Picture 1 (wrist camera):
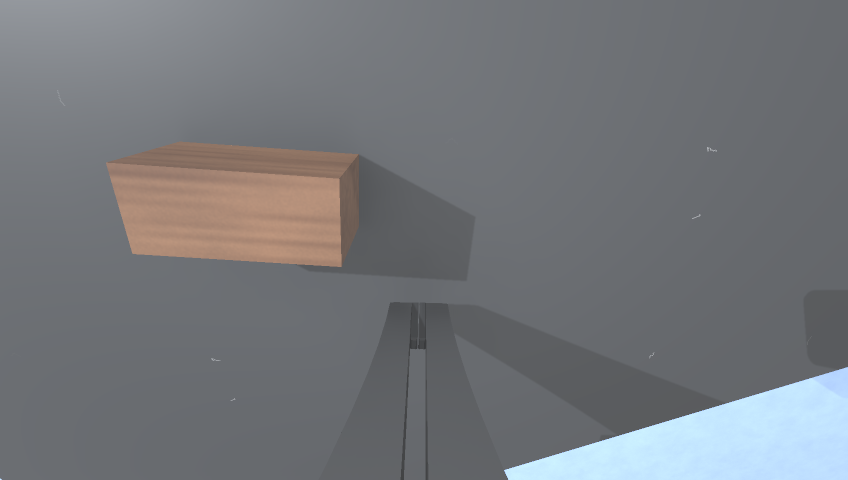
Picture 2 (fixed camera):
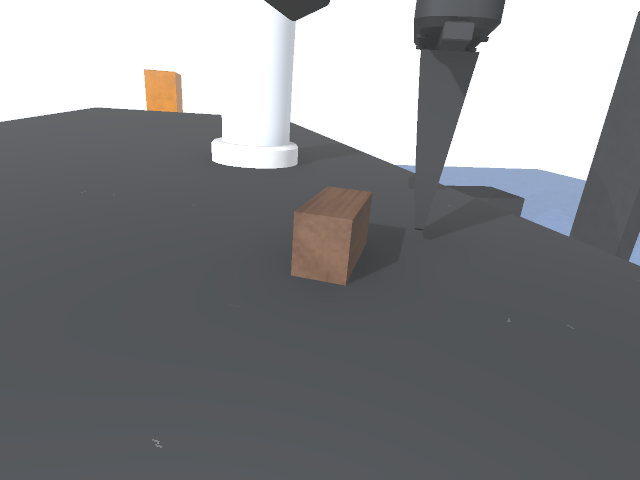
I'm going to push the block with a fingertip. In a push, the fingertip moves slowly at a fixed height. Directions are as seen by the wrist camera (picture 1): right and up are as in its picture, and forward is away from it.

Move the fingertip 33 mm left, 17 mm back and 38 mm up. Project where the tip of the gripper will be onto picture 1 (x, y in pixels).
(300, 182)

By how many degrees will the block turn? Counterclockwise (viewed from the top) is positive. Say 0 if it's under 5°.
33

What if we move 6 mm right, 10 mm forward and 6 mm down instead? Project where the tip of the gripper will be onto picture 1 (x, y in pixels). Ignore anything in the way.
(436, 319)

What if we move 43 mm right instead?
(549, 306)

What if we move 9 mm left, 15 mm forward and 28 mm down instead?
(395, 375)
